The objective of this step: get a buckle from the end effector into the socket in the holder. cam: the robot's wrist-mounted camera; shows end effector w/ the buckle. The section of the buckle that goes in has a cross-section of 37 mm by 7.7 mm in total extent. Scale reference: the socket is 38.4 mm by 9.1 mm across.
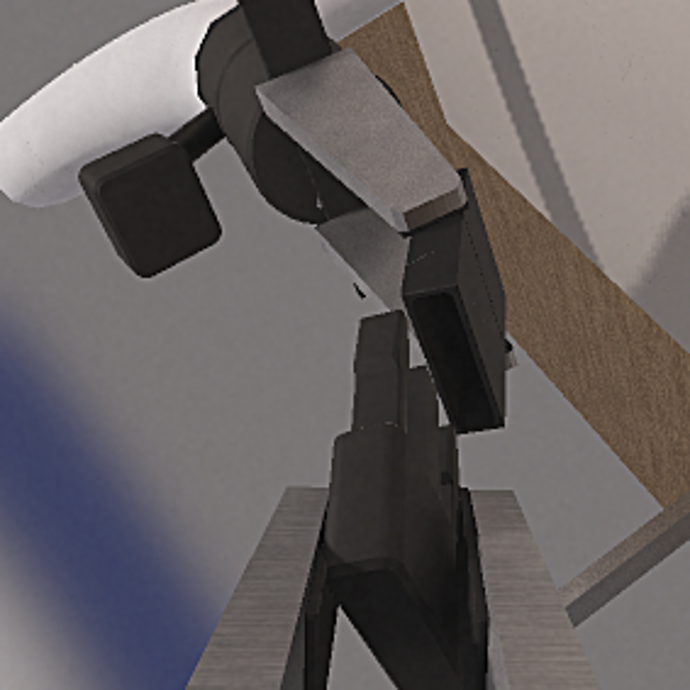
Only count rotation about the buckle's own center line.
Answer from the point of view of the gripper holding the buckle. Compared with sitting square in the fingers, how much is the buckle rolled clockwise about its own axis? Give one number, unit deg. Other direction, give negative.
-18.9
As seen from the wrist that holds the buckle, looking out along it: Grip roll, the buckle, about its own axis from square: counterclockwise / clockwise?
counterclockwise
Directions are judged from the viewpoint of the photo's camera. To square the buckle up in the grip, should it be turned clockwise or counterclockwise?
clockwise
